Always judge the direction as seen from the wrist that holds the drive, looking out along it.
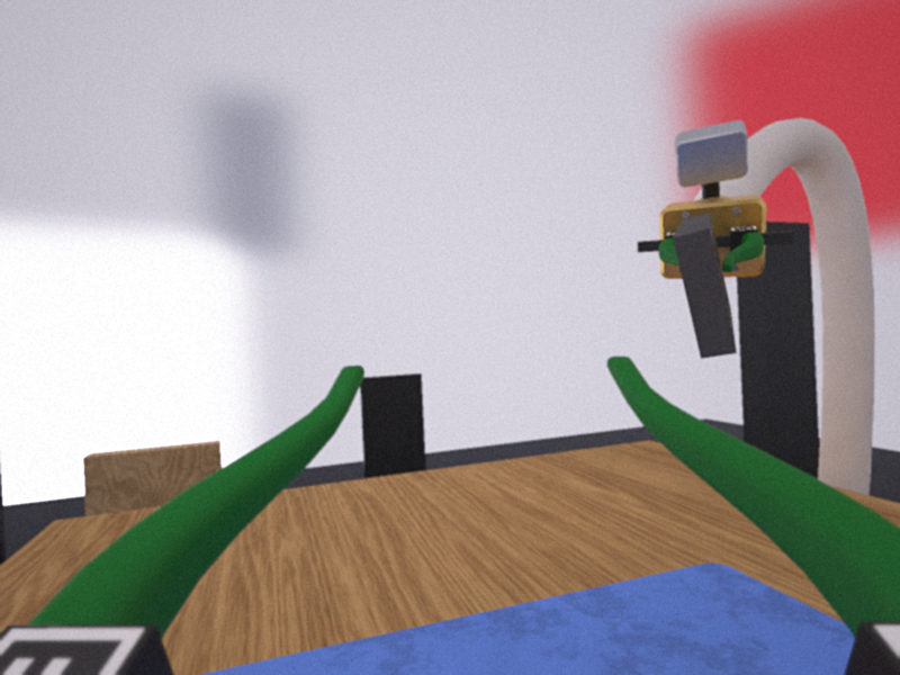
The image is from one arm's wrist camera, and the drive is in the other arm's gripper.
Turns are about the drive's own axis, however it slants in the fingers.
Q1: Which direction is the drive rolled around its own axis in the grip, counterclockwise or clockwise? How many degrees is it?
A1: clockwise, 11°

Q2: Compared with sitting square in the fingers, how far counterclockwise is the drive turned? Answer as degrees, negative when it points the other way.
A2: -11
